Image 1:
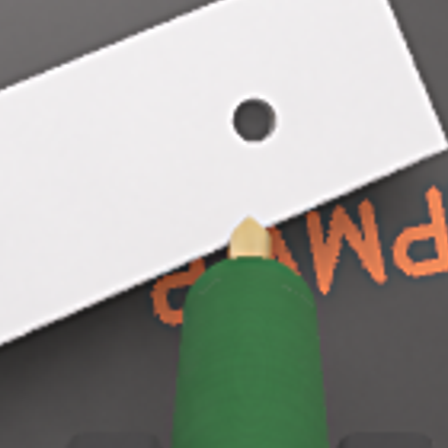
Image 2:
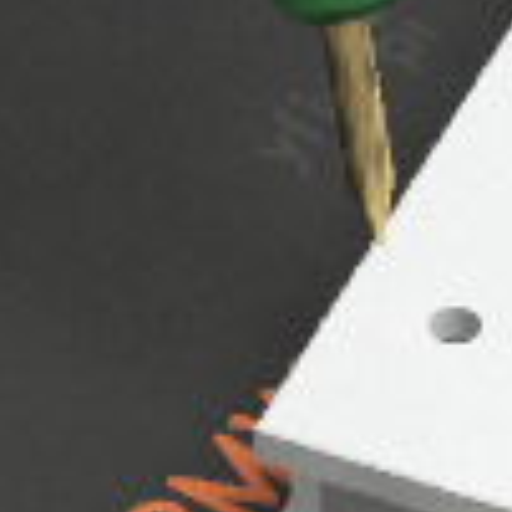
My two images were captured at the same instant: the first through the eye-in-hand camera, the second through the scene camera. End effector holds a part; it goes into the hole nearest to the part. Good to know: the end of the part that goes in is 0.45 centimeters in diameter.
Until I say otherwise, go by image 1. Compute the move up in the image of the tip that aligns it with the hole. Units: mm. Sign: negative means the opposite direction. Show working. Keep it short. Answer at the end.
Tip at (249, 218), hole at (254, 120)
Gap along the axis ≈ 2.2 mm
Pushed straight in, it lands at (247, 218)
Its miss has a component of 97.6 px down in the image
Scale that way ≈ 8.74 px/mm
Offset = 97.6 / 8.74 = 11.2 mm
=> 11.2

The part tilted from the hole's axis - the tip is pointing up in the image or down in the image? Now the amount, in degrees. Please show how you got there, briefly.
Tip at (249, 218)
30 mm back along its center line: (249, 336)
If it were straight, that would be at (298, 219)
The difference has a component of 117.8 px down in the image
At about 10.58 px/mm, that's 117.8 / 10.58 = 11.1 mm
Its back end leans asin(11.1 / 30) = 22° that way, so its tip points up in the image
=> up, 22 deg

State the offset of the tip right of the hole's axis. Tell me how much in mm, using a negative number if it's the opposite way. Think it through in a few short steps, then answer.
Tip at (249, 218), hole at (254, 120)
Gap along the axis ≈ 2.2 mm
Pushed straight in, it lands at (247, 218)
Its miss has a component of 7.8 px left
Scale that way ≈ 8.64 px/mm
Offset = 7.8 / 8.64 = 0.9 mm
=> -0.9

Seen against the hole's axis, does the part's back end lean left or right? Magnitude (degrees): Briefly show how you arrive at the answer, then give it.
Tip at (249, 218)
30 mm back along its center line: (249, 336)
If it were straight, that would be at (298, 219)
The difference has a component of 44.3 px left
At about 10.4 px/mm, that's 44.3 / 10.4 = 4.3 mm
Its back end leans asin(4.3 / 30) = 8° that way, so its tip points right
=> left, 8 deg

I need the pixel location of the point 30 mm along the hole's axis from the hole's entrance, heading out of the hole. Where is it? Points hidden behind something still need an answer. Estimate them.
(303, 102)

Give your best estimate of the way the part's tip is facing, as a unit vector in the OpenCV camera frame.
[0.00, -0.33, 0.94]

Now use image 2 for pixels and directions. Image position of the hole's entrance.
(454, 325)

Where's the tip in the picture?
(380, 245)

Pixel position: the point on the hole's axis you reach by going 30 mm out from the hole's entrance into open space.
(457, 81)

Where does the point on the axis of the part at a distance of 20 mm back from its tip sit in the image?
(348, 48)

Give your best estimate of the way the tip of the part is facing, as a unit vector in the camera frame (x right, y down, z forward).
[0.18, 0.94, 0.29]

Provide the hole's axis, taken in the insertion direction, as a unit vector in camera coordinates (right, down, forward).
[0.05, 0.77, 0.63]

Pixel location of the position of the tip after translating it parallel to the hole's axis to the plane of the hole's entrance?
(380, 262)
